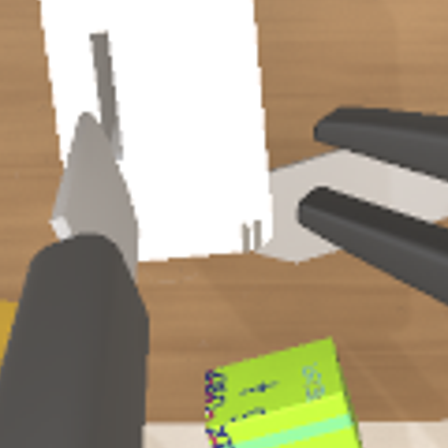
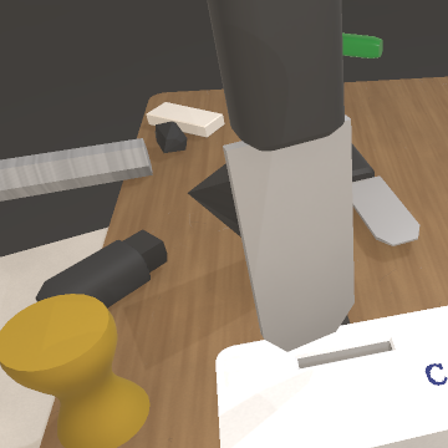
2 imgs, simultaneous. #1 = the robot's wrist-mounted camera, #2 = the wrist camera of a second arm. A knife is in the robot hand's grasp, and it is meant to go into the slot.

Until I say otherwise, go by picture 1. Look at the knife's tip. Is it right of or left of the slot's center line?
Right
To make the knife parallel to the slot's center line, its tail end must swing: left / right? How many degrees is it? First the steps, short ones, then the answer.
Leading end at [112, 156]
50 mm back along its center line: [92, 278]
If it were straight, that would be at [85, 280]
The difference has a component of 6.7 px right
At about 7.38 px/mm, that's 6.7 / 7.38 = 0.9 mm
Its tail end leans asin(0.9 / 50) = 1° that way, so its leading end points left
=> Left, 1 degree
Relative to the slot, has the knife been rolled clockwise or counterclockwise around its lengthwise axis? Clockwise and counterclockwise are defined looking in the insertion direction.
Counterclockwise
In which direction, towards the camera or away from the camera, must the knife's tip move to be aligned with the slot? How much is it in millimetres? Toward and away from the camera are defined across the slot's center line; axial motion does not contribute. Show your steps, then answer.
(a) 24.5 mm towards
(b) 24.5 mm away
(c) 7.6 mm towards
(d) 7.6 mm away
Picture 1: leading end at [112, 156], slot at [106, 99]
Picture 2: leading end at [311, 340], slot at [345, 352]
Let g be the gap along the axis, d the offset away from picture 1's camera, and s the offset to the right in picture 1
s ≈ 3.2 mm
In picture 1 it looks 9.4 mm out along the axis: 0.3 g + 0.95 d - 0.02 s = 9.4
In picture 2 it looks 3.4 mm out along the axis: 0.64 g + 0.13 d - 0.76 s = 3.4
Solving: g = 7.6 mm, d = 7.6 mm
=> c
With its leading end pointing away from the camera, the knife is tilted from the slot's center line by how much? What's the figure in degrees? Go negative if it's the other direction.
1
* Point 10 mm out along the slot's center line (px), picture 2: [344, 325]
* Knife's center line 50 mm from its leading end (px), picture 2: [291, 155]
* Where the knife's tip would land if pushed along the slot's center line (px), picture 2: [313, 360]
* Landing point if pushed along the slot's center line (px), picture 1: [115, 142]
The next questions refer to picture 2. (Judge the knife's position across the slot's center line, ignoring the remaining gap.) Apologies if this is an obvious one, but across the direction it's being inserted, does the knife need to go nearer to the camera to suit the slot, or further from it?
further
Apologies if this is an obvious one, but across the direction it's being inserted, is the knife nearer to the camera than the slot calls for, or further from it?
nearer
